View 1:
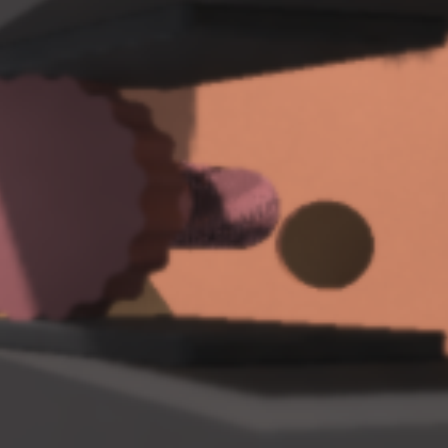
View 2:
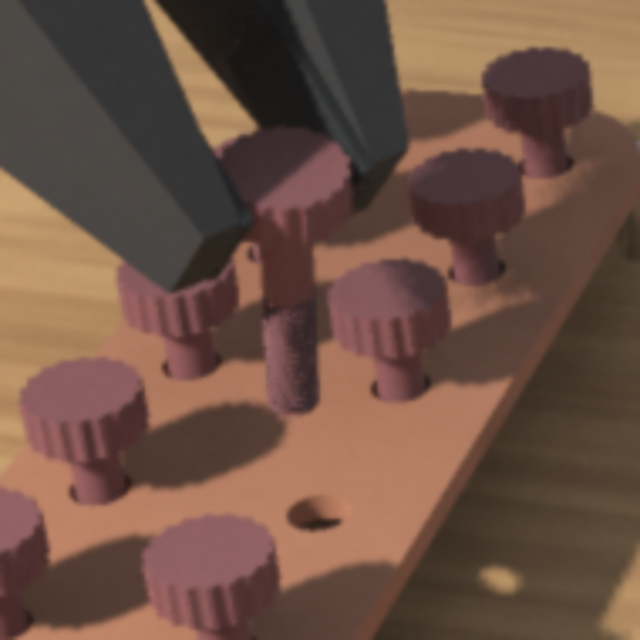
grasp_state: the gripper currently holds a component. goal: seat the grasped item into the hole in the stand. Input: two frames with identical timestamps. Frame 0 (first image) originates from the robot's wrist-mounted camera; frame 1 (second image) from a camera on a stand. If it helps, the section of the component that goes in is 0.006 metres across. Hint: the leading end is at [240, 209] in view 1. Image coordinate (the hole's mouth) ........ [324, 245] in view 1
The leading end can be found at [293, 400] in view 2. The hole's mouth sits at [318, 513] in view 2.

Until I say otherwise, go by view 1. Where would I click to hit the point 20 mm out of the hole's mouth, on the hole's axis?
[290, 247]
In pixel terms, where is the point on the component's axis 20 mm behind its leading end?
[124, 203]
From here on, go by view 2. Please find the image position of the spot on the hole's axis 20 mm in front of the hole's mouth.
[294, 368]
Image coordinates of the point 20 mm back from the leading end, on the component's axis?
[287, 264]
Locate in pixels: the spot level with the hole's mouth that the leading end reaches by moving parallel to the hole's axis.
[315, 535]
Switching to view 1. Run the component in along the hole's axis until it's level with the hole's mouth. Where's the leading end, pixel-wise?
[277, 212]
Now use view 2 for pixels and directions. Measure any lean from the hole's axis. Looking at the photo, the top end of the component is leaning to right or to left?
right
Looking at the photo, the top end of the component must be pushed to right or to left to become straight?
left
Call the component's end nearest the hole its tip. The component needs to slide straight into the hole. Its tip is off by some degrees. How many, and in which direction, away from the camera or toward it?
10.2 degrees, away from the camera.
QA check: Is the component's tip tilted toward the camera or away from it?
The tip is tilted 10.2° away from the camera.
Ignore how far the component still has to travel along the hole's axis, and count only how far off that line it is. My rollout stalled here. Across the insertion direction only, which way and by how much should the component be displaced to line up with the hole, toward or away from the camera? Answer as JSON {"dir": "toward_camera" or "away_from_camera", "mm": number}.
{"dir": "away_from_camera", "mm": 4}
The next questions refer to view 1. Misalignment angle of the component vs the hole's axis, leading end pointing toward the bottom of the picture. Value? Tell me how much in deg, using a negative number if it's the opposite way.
0.5
